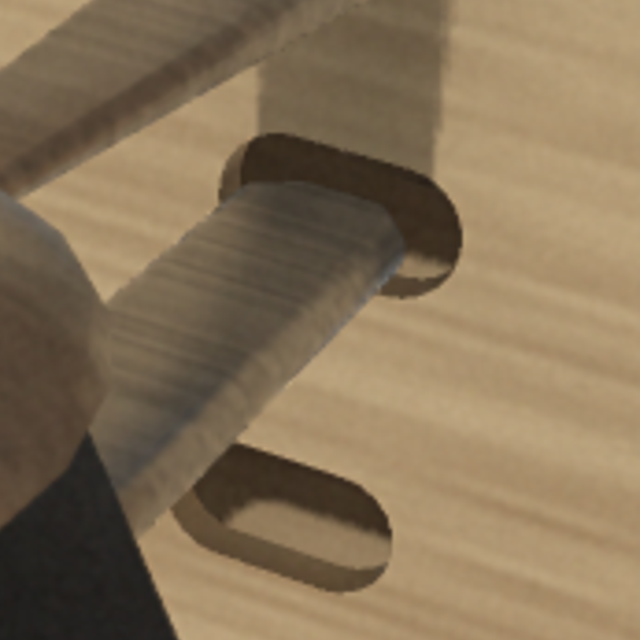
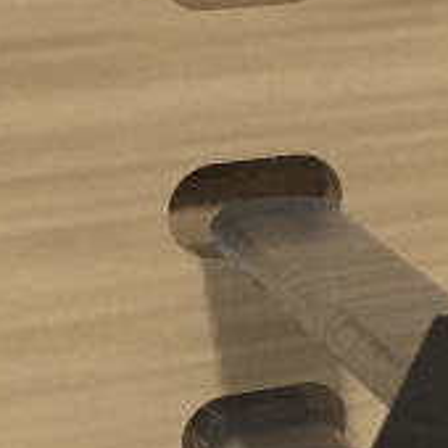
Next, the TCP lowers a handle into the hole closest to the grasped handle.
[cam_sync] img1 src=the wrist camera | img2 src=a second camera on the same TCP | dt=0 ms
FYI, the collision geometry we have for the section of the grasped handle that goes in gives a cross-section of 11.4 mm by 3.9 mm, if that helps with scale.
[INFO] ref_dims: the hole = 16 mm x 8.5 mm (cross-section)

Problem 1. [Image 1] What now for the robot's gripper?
It's lined up and straight, so push it straight in.
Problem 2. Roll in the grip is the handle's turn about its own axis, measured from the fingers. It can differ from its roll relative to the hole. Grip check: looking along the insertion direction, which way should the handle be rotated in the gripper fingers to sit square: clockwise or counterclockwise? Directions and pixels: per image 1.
Counterclockwise
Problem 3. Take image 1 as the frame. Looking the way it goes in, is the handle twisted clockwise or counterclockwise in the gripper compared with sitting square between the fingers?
It's twisted clockwise in the gripper.
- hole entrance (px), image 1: (338, 216)
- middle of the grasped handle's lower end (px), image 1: (338, 210)
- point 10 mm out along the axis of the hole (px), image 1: (281, 269)
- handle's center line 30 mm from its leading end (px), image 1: (147, 388)
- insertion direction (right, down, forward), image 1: [0.43, -0.40, 0.81]
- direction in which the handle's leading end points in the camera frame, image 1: [0.43, -0.40, 0.81]
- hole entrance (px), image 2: (256, 206)
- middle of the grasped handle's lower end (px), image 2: (257, 211)
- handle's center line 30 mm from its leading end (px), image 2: (391, 324)
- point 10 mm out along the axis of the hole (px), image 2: (296, 239)
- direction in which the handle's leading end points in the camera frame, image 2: [-0.43, -0.36, 0.83]
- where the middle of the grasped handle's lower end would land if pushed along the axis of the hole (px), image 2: (256, 211)
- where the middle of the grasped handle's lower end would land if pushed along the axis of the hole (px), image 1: (339, 209)
